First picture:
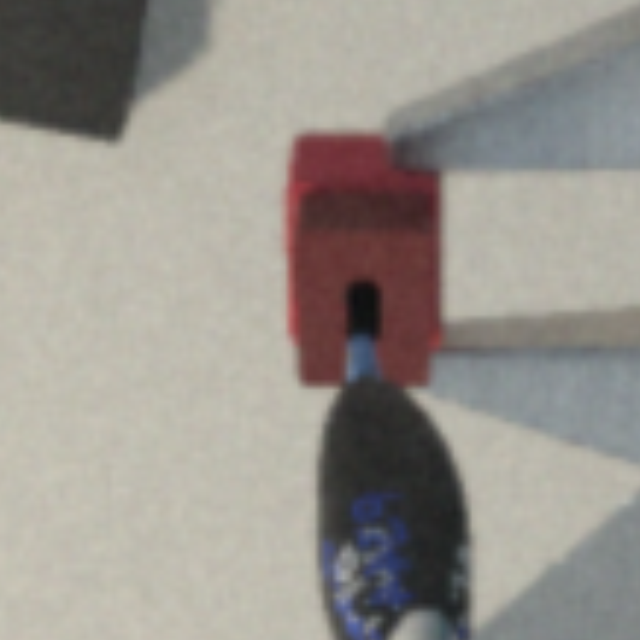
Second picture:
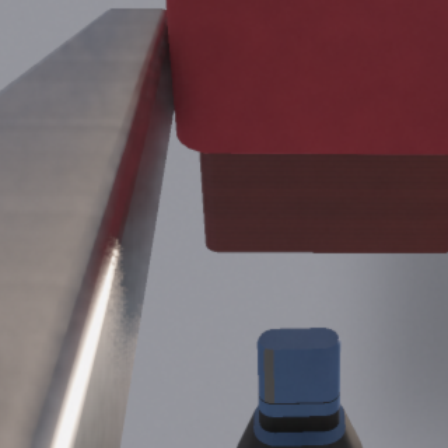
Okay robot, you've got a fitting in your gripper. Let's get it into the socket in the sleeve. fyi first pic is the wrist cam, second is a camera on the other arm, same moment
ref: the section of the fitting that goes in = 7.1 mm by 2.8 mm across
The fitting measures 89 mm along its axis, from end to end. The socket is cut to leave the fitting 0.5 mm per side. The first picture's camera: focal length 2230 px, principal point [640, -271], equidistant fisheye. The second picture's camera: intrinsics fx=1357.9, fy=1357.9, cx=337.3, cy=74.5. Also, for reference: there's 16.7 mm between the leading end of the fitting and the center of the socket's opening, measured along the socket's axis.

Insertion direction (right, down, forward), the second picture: [0.01, -0.81, -0.59]
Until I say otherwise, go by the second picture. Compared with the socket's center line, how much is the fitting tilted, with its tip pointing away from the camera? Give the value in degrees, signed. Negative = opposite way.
6.1
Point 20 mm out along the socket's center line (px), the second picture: [329, 364]
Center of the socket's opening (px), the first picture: [363, 312]
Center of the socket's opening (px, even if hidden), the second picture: [330, 189]
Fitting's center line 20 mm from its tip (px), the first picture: [379, 472]
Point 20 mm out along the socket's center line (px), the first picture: [359, 406]
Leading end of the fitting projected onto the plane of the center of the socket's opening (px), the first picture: [363, 290]
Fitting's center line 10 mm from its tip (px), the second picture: [299, 425]
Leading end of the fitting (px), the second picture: [298, 338]
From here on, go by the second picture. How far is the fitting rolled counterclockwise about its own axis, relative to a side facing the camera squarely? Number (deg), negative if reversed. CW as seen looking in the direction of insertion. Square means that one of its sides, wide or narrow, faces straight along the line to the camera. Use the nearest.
-0.9
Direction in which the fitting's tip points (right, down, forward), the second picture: [0.01, -0.87, -0.50]
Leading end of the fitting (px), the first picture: [359, 366]
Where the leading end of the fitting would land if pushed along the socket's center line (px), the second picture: [296, 189]
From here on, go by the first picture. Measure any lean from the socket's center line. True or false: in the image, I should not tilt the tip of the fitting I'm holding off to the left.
True
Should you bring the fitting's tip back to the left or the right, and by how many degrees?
The right, 6.1°
